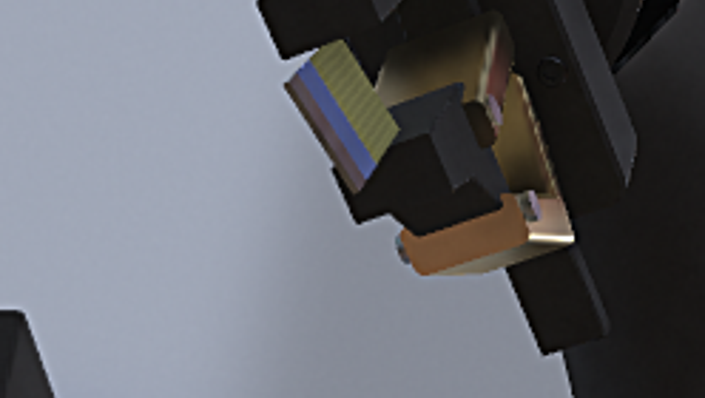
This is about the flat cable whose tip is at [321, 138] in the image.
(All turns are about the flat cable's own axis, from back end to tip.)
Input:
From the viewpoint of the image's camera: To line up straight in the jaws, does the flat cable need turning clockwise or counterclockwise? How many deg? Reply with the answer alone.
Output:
Clockwise, 9°
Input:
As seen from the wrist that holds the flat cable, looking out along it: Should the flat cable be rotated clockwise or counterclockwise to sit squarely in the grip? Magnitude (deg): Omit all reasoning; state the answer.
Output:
Counterclockwise, 9°
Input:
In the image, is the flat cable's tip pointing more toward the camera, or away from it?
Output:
Toward
